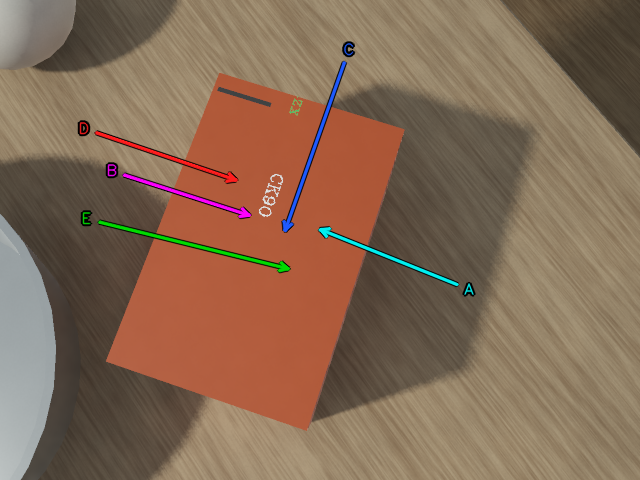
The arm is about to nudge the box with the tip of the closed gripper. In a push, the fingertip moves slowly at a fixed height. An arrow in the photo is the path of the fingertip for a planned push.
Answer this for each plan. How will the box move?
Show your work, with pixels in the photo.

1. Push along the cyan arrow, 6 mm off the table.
Center of mass: (268, 259)
Path: (456, 284) to (320, 229)
Looking along the push, its line passes 25 mm right of the center of mass.
Pushing on the right turns it counterclockwise.
Answer: It slides, and turns counterclockwise by about 30° (seen from above).
